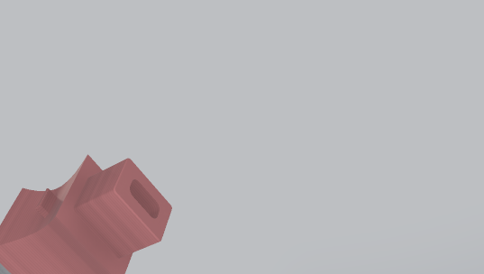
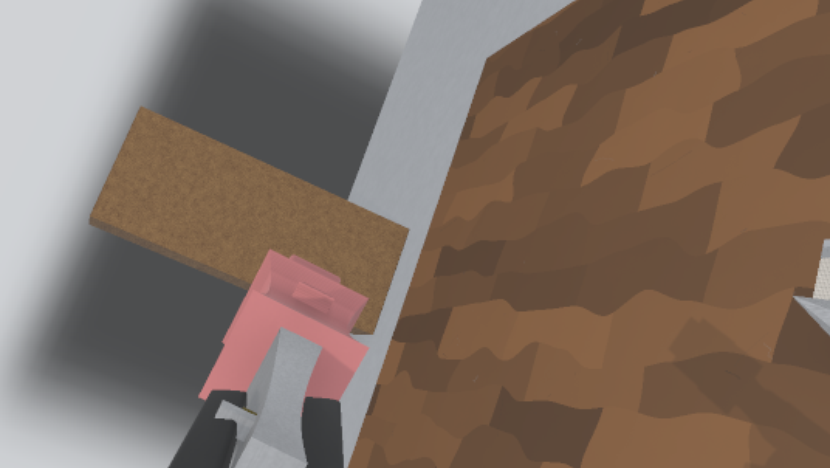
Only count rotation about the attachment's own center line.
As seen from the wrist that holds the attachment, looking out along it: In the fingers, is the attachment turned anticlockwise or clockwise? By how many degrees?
23.3 degrees clockwise
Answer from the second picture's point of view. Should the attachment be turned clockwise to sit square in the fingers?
No
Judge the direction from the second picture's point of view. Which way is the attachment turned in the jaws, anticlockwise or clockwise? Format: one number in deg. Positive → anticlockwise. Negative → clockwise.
-23.3
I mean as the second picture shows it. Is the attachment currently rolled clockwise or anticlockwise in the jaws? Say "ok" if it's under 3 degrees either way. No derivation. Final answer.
Clockwise
